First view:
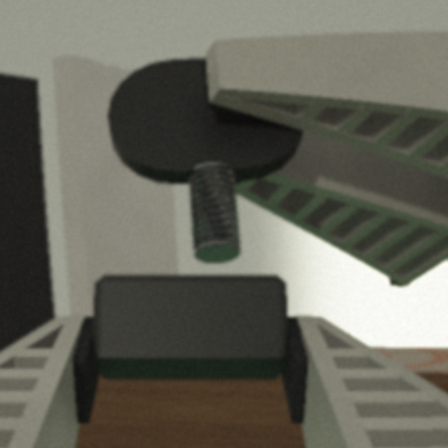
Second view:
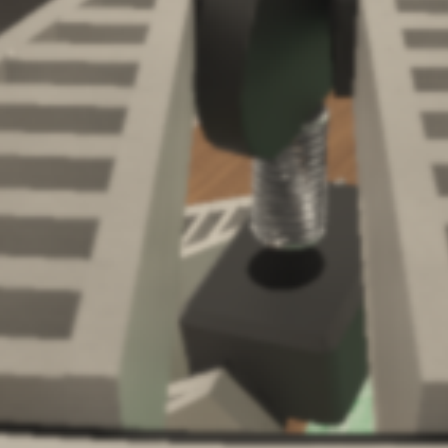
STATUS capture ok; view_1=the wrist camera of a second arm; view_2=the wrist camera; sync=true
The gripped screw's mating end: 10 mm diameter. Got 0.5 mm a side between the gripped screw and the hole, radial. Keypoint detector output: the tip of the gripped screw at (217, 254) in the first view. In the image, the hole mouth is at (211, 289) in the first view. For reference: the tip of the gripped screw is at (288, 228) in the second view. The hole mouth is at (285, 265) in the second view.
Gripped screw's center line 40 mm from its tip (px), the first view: (204, 94)
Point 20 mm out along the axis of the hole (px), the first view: (211, 196)
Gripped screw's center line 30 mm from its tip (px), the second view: (292, 32)
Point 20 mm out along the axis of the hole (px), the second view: (269, 147)
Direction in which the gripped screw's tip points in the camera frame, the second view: [-0.02, 0.90, 0.43]
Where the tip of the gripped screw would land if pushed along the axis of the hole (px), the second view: (294, 273)
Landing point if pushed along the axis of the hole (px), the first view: (217, 292)
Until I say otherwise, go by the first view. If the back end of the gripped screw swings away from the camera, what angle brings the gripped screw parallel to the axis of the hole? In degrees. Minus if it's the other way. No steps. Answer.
-6.2
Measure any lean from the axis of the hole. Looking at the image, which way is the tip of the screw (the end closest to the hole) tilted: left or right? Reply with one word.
right
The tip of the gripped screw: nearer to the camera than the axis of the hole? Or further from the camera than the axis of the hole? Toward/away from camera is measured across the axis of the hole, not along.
Further
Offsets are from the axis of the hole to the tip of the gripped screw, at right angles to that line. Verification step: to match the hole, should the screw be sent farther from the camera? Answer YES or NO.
NO
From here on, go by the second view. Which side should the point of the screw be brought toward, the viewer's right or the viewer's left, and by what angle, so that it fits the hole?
The viewer's right, 7.1°
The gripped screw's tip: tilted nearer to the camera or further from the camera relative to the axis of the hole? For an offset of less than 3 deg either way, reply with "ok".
ok
